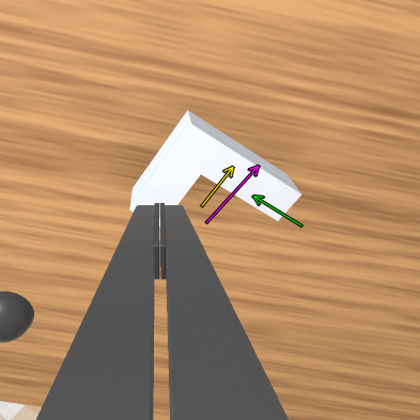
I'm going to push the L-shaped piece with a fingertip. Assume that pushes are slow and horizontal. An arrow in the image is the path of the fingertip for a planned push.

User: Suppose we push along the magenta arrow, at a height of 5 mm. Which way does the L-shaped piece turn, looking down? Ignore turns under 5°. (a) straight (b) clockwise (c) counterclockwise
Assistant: c
